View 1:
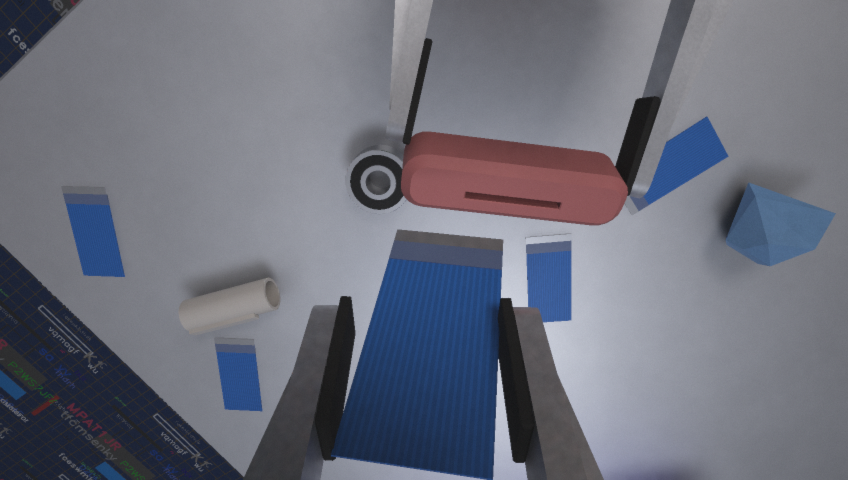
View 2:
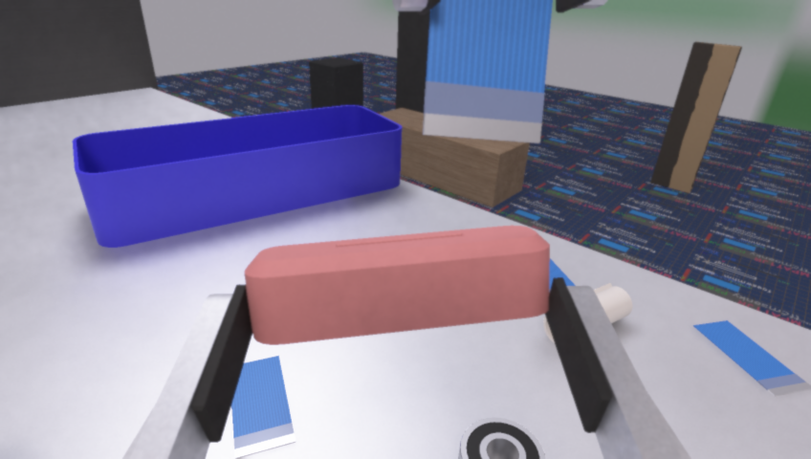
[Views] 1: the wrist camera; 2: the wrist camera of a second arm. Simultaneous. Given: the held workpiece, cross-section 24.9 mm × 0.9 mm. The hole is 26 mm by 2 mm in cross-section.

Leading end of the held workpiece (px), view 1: (449, 235)
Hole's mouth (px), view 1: (512, 201)
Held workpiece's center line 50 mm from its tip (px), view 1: (415, 437)
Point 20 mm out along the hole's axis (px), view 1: (524, 247)
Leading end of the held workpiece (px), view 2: (482, 139)
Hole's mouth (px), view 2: (400, 239)
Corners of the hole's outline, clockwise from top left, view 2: (337, 244), (460, 233), (463, 235), (337, 246)
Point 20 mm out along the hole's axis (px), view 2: (393, 141)
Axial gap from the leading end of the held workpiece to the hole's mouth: 19.4 mm
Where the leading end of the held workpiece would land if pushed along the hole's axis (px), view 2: (485, 232)
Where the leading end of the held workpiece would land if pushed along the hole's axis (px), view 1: (447, 191)

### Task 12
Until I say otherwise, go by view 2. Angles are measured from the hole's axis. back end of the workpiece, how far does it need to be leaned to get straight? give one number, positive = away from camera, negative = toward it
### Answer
-6°

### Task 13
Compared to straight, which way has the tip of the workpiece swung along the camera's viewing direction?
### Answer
Toward the camera

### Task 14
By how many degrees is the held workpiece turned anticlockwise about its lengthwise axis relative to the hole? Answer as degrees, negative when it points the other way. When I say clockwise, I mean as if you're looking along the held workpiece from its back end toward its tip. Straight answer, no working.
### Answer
7

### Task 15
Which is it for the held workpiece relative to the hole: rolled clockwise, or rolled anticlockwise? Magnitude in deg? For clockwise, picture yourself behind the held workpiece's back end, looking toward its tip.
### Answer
Anticlockwise, 7°

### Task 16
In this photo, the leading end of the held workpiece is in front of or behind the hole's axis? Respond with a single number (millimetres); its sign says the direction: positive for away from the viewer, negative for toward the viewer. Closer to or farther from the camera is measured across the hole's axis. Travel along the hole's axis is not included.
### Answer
2.7

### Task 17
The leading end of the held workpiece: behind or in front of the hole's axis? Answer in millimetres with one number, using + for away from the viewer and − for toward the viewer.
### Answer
2.7

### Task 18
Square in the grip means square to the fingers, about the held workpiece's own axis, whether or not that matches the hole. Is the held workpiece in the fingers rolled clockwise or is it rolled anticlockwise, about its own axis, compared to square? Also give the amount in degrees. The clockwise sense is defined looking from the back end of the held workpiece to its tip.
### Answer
0°

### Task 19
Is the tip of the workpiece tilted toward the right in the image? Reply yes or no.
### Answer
no

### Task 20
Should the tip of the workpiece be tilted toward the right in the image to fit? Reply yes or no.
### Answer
yes

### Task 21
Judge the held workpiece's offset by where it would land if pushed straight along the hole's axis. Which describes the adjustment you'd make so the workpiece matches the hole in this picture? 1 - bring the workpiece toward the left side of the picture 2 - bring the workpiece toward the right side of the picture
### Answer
1

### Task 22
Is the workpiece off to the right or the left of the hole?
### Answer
It's off to the right.

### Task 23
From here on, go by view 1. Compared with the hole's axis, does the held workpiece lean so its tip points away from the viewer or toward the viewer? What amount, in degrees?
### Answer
Toward, 2°

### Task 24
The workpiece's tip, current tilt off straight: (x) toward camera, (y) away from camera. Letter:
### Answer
x
